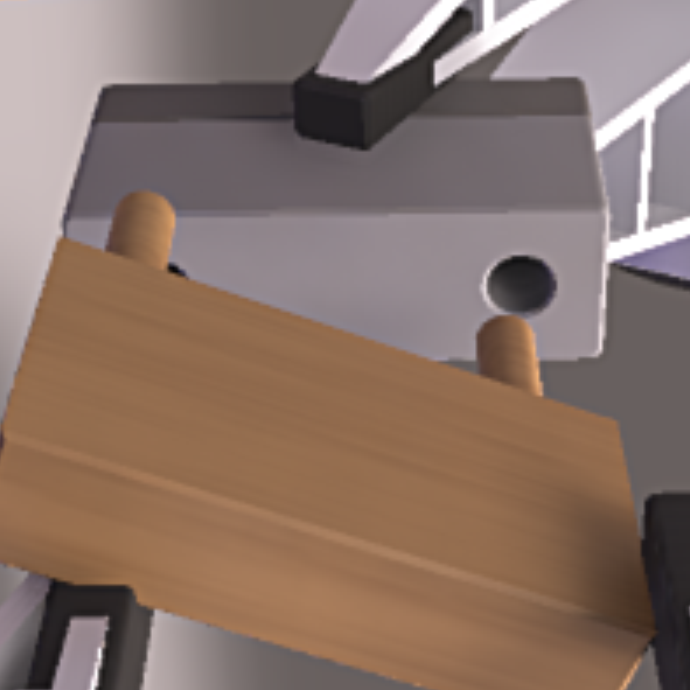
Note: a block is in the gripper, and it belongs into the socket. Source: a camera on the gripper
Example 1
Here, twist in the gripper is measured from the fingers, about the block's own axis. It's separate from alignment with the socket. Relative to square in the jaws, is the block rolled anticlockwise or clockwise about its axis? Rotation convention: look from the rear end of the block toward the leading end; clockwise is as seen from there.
Clockwise
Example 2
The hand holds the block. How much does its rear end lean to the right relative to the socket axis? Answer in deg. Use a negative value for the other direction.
0
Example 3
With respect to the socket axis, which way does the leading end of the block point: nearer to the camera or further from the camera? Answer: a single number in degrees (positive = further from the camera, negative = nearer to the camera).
+2
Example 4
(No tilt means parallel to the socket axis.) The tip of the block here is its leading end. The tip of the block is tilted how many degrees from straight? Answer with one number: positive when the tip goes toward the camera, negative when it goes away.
-2°
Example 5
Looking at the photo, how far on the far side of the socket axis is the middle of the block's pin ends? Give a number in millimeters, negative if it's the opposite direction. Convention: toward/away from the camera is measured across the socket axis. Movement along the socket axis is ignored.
-5
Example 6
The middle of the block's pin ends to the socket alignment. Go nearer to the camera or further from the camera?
Further
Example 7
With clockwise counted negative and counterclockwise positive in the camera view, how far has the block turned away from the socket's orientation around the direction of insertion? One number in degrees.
-22°
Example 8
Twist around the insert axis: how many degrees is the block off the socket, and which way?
22°, clockwise
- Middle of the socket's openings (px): (337,289)
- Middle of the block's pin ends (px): (328,277)
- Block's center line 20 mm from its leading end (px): (323,412)
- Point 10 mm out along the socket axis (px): (334,354)
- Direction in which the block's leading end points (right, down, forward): [0.00, -0.58, 0.81]
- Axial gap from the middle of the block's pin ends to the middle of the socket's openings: 6 mm
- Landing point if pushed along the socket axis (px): (330,239)
